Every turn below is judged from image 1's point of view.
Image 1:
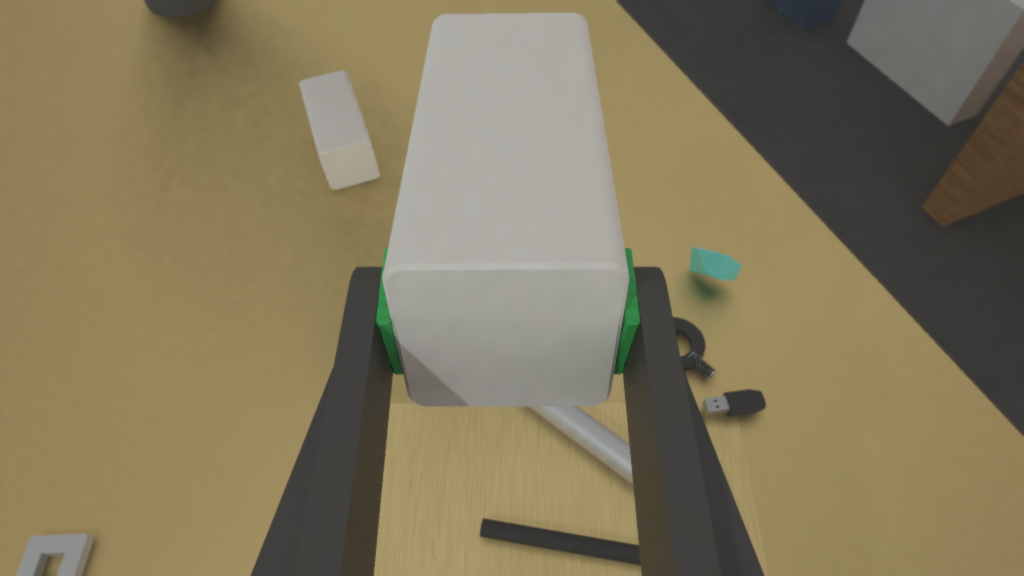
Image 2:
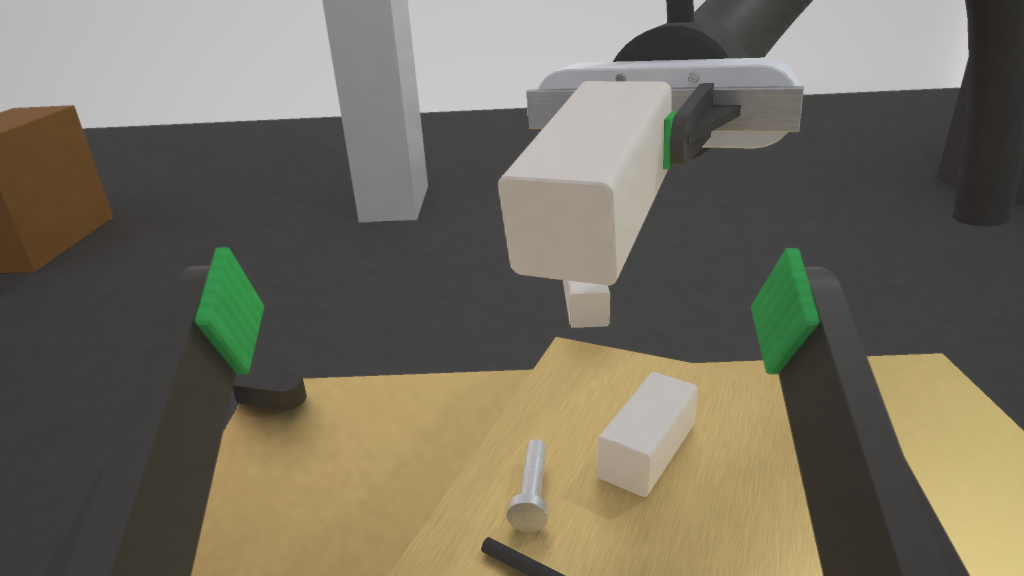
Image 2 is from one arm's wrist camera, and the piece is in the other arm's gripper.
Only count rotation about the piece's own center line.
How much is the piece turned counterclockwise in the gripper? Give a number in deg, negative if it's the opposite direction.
1
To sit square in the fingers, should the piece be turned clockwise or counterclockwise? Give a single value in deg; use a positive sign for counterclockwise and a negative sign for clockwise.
-1
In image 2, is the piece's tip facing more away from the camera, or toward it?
Toward
